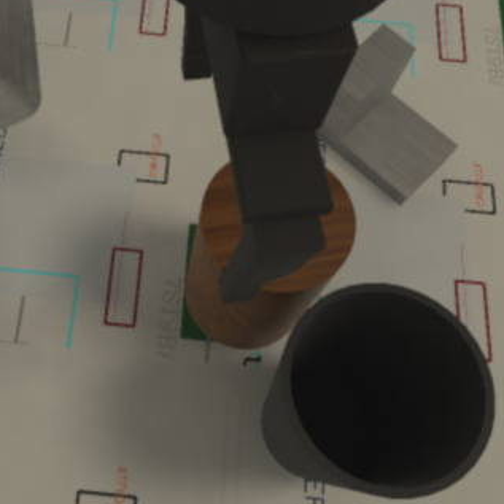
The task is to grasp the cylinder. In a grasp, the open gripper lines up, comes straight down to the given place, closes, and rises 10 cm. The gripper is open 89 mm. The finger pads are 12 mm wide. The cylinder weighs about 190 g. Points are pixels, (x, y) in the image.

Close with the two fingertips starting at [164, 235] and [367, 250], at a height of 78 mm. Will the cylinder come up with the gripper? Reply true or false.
true
